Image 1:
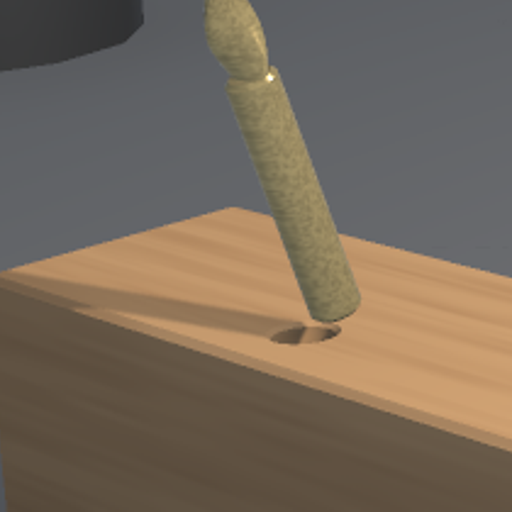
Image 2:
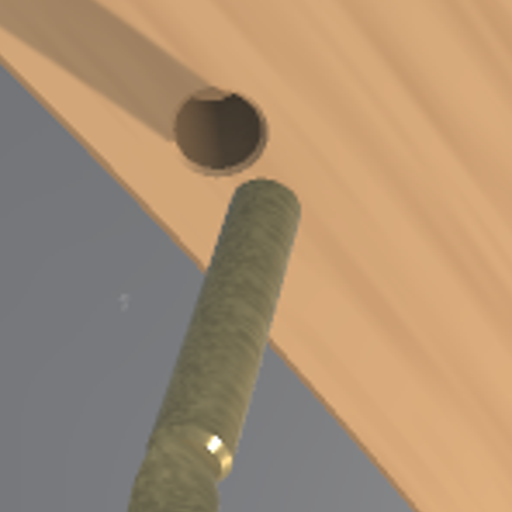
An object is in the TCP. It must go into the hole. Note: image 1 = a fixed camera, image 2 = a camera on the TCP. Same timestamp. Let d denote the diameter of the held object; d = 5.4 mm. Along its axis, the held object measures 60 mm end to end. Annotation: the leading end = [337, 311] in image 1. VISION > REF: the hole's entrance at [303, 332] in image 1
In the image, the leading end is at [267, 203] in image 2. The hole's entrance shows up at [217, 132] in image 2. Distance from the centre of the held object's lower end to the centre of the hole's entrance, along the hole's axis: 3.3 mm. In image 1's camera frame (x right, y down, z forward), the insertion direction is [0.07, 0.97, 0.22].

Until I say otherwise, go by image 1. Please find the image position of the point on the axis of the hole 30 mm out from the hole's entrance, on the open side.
[280, 41]

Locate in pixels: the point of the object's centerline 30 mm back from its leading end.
[238, 45]

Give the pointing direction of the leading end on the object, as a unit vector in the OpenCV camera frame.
[0.31, 0.87, 0.38]

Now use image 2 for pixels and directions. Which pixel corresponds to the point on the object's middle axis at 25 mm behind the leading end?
[194, 440]

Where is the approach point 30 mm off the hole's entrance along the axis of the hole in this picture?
[242, 346]

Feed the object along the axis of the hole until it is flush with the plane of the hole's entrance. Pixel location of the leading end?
[263, 184]

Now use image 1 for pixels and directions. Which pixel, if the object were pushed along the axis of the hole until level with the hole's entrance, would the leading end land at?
[339, 343]

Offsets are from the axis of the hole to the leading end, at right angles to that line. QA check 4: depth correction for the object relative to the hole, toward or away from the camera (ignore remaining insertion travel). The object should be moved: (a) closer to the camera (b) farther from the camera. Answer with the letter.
b

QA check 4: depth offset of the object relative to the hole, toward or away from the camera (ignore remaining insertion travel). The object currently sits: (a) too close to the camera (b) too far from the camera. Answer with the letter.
a

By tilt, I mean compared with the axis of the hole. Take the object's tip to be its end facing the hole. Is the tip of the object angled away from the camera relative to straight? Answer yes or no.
yes

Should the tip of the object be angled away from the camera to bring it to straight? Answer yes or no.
no

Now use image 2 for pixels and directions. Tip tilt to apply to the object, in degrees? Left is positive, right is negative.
+15.7°

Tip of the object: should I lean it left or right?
Left.

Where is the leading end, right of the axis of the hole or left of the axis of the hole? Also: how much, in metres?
right, 0.003 m

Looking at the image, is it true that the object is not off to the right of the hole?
No
